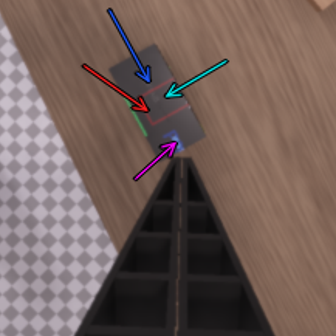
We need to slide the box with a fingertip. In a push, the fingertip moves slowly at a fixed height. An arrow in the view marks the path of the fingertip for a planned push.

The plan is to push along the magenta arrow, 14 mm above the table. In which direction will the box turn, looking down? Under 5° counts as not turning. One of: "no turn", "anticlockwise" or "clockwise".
anticlockwise
